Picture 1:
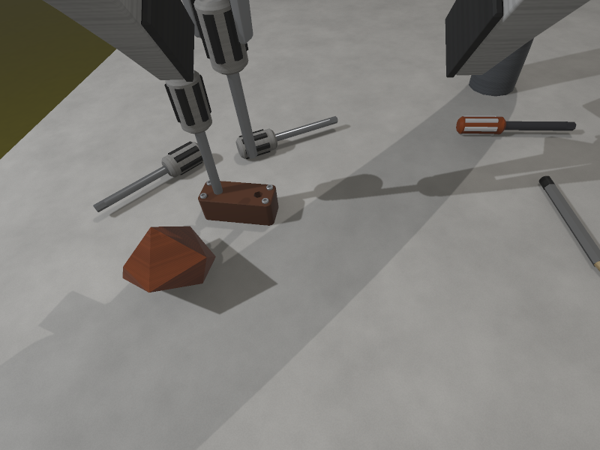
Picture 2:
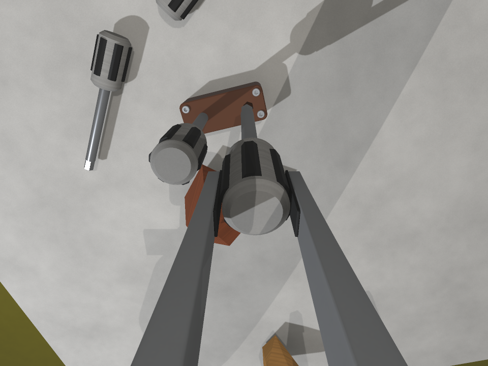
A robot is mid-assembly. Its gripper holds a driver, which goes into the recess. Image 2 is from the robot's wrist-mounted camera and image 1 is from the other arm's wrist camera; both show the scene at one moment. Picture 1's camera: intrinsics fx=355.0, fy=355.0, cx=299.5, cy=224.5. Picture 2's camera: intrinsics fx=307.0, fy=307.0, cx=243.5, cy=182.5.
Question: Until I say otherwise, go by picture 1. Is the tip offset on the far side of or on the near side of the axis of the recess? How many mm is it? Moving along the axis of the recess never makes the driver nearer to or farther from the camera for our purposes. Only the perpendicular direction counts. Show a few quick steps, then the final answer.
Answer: Tip at (252, 155), recess at (258, 194)
Gap along the axis ≈ 41.1 mm
Pushed straight in, it lands at (259, 190)
Its miss has a component of 3.5 px to the far side
Scale that way ≈ 0.73 px/mm
Offset = 3.5 / 0.73 = 4.8 mm
=> 4.8 mm to the far side
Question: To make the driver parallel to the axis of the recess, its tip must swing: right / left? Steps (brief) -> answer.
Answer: Tip at (252, 155)
50 mm back along its center line: (240, 106)
If it were straight, that would be at (242, 101)
The difference has a component of 2.3 px left
At about 1.35 px/mm, that's 2.3 / 1.35 = 1.7 mm
Its tail end leans asin(1.7 / 50) = 2° that way, so its tip points right
=> Left
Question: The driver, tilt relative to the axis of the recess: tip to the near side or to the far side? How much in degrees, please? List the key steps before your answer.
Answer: If it were straight, the driver would be seen about 53° from end-on
It's seen about 47° from end-on
Its tail end leans 53 - 47 = 6° to the near side, so its tip points to the far side
=> 6° to the far side
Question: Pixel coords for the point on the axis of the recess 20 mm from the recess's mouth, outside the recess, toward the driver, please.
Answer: (254, 178)
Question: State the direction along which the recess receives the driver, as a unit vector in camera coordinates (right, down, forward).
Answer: [0.06, 0.66, 0.75]
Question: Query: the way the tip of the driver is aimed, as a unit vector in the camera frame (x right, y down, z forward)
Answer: [0.07, 0.57, 0.82]
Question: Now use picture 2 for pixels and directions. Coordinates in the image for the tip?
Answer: (246, 109)
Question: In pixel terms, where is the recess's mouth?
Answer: (248, 106)
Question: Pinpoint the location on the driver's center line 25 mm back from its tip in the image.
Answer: (247, 121)
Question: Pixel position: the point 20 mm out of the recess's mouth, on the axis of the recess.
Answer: (248, 111)
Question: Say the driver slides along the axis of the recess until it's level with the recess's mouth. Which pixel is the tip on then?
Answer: (246, 100)
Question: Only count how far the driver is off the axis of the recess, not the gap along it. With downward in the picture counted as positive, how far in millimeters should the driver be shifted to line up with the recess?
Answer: +5.0 mm
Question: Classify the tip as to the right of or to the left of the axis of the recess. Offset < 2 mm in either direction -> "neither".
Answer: neither
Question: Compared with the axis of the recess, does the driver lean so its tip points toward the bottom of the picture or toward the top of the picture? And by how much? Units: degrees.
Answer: 6° up
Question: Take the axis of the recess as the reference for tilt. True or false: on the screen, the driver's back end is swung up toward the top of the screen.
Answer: False
